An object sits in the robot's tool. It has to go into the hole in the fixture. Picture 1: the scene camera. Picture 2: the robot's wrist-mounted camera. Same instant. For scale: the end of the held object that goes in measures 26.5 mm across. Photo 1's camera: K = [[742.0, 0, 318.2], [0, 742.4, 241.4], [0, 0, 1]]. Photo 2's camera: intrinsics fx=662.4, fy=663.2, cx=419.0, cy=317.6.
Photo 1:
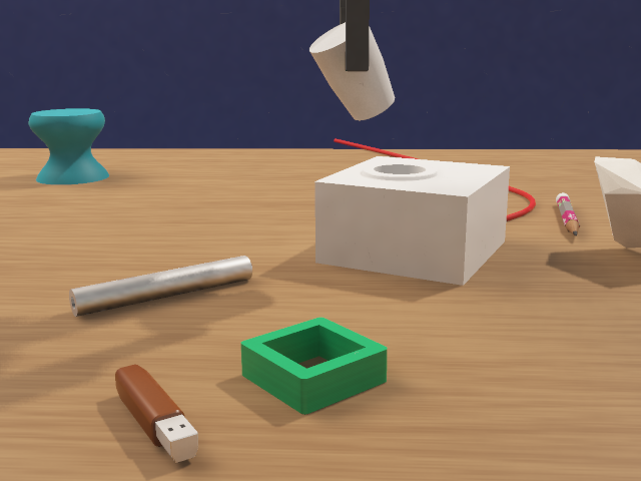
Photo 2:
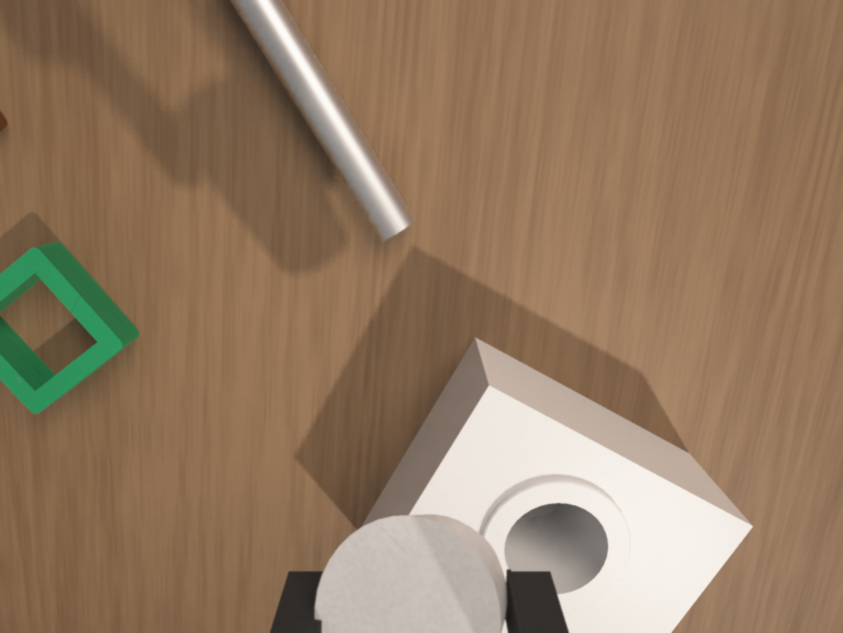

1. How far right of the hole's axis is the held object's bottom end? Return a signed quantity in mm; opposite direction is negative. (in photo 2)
-25

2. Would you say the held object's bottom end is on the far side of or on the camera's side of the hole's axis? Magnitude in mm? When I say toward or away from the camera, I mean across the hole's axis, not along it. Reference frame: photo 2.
camera's side, 23 mm

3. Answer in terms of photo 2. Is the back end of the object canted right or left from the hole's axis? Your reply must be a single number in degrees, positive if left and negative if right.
6.5

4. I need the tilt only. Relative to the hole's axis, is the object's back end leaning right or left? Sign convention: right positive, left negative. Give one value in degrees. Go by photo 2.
-6.5

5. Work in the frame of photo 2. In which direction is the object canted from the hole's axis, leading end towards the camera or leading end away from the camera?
away
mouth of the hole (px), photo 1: (399, 169)
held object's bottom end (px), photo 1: (373, 107)
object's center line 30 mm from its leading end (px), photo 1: (345, 50)
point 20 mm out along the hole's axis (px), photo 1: (400, 130)
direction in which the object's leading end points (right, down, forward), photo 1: [0.46, 0.76, 0.47]
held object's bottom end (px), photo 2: (449, 577)
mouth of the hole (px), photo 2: (556, 549)
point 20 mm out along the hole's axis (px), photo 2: (573, 601)
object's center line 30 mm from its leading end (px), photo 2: (416, 605)
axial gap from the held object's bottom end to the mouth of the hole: 35 mm
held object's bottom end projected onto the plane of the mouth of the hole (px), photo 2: (443, 490)
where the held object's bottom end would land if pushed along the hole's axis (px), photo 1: (372, 181)

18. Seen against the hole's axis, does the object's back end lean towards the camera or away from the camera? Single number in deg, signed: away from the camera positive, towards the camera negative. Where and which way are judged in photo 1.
-17.7

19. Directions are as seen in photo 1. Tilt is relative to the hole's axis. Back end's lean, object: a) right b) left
b

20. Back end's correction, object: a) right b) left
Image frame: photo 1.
a
